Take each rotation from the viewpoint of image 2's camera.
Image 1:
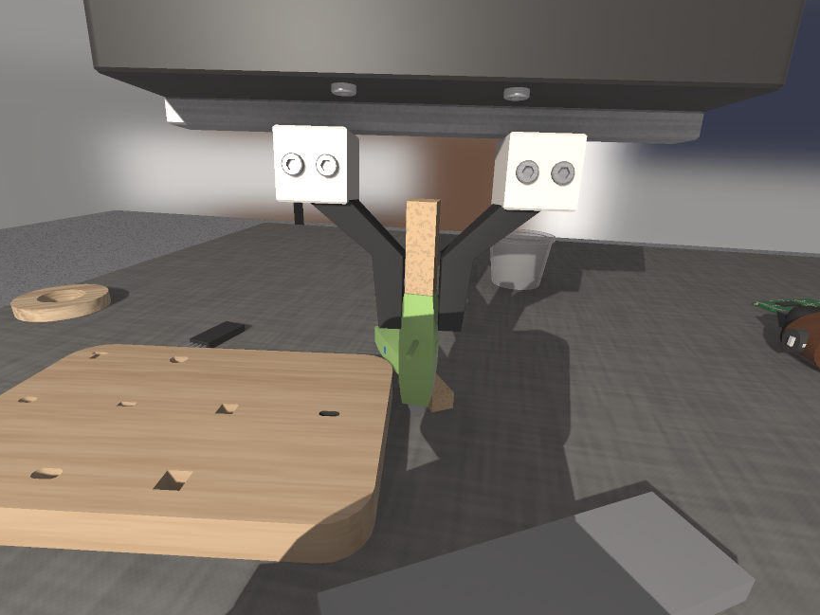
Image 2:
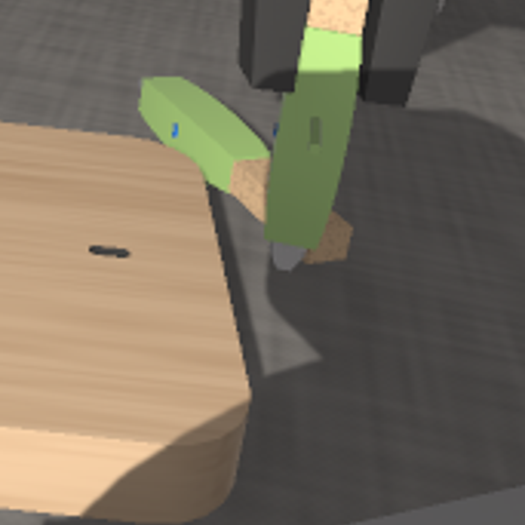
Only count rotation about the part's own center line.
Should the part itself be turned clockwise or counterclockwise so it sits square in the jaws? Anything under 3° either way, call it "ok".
counterclockwise
